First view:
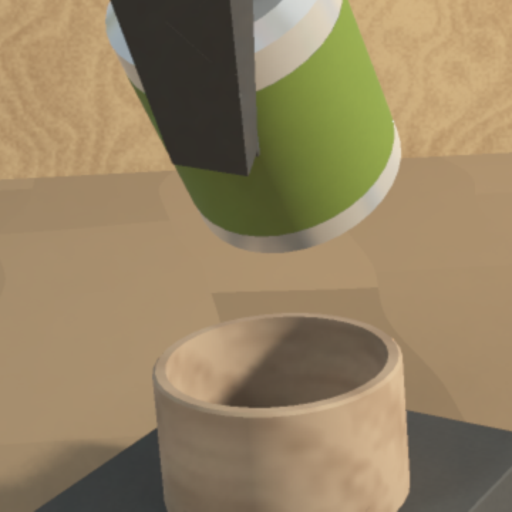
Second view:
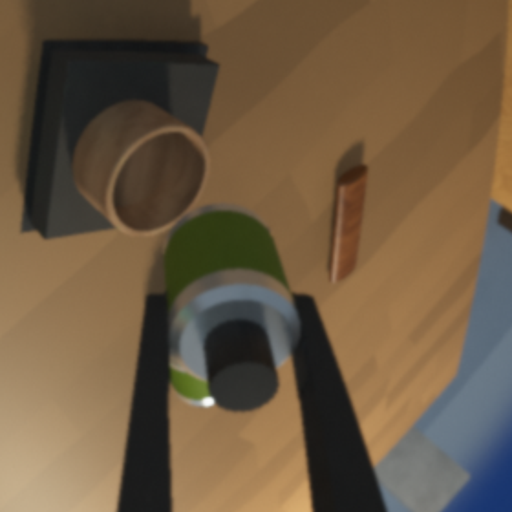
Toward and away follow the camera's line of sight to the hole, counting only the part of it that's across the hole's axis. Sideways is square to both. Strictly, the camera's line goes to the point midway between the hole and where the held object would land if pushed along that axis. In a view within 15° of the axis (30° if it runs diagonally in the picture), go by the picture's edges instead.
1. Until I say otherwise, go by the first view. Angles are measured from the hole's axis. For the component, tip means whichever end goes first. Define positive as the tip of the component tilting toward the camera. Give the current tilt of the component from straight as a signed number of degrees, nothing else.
-29
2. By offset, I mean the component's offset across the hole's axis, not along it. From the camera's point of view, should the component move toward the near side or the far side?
Toward the far side.
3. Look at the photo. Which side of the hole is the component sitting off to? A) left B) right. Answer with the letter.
B
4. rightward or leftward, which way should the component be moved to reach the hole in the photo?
leftward
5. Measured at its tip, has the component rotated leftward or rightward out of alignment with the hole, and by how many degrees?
Rightward, 15°
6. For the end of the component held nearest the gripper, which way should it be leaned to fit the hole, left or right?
right
